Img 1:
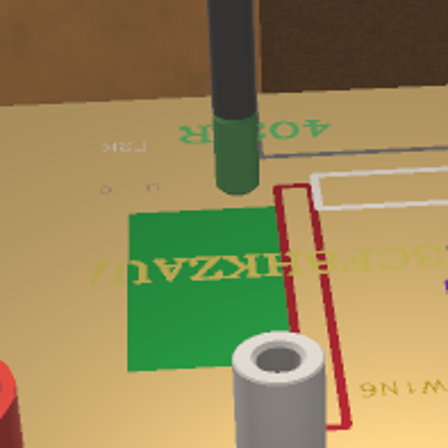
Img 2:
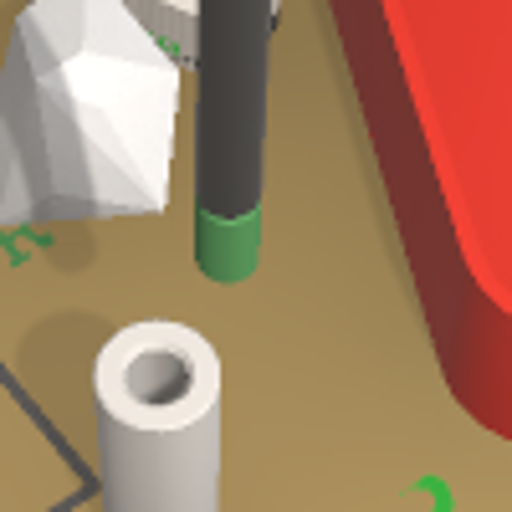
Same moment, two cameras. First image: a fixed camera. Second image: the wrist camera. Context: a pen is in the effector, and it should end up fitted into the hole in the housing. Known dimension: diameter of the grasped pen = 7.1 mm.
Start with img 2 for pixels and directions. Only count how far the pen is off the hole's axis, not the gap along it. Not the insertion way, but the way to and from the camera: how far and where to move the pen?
2 mm farther from the camera

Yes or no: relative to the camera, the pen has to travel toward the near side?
No

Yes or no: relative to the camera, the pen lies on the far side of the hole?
No

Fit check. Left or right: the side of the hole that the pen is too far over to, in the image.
Right

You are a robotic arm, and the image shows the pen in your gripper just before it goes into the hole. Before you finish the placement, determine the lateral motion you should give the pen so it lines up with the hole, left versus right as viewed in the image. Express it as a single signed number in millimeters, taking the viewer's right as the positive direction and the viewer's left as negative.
-8 mm
